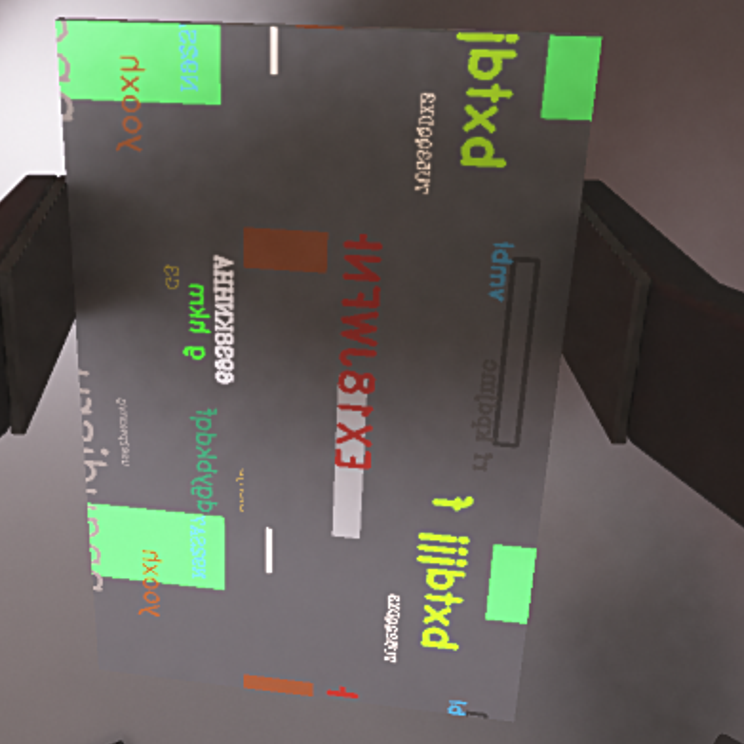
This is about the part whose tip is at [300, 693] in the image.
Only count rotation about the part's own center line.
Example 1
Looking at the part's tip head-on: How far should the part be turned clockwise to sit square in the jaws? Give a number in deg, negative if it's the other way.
8
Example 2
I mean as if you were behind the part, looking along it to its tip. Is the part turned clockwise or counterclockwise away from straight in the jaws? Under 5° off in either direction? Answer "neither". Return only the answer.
clockwise
